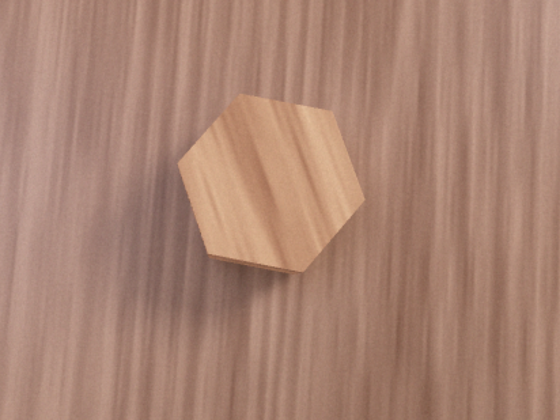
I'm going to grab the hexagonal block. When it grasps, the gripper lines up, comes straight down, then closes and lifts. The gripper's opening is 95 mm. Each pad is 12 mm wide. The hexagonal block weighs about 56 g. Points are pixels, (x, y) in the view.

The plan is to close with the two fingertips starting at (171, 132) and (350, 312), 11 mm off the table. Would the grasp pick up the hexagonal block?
Yes.
